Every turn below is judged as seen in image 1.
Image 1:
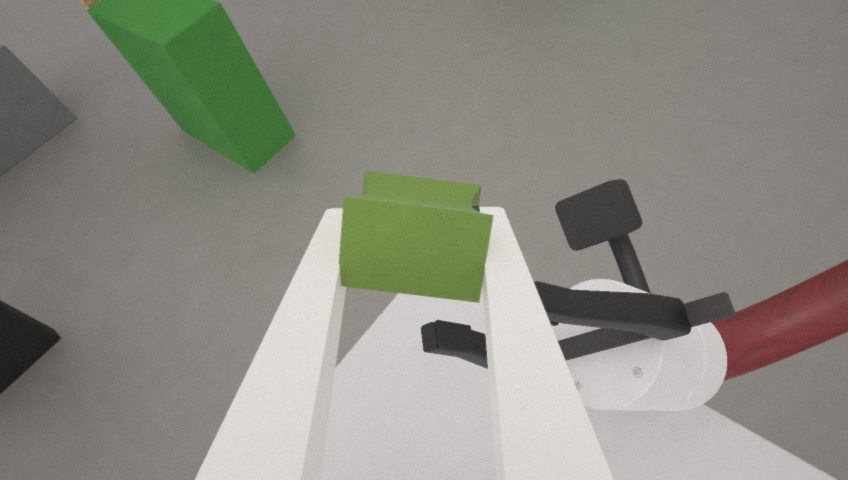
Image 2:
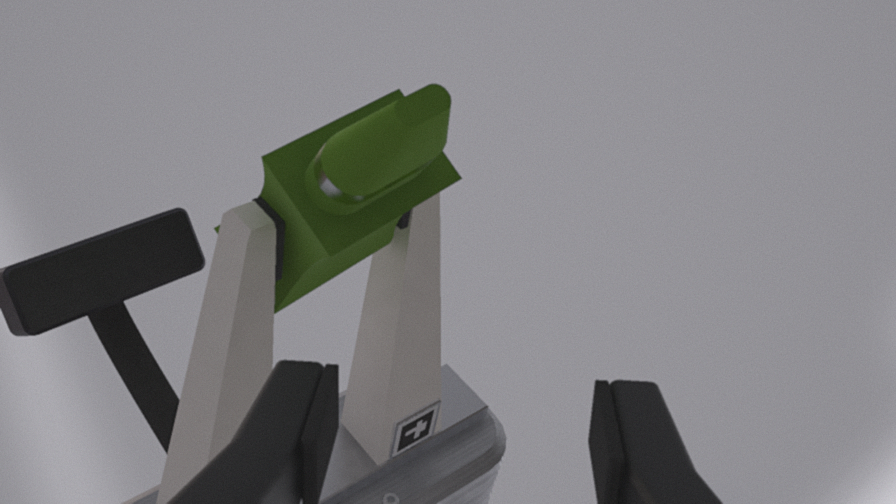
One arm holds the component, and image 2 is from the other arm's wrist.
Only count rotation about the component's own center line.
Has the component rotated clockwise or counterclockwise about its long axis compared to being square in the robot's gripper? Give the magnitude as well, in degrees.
Clockwise, 8°
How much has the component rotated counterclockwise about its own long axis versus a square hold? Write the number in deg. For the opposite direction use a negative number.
-8
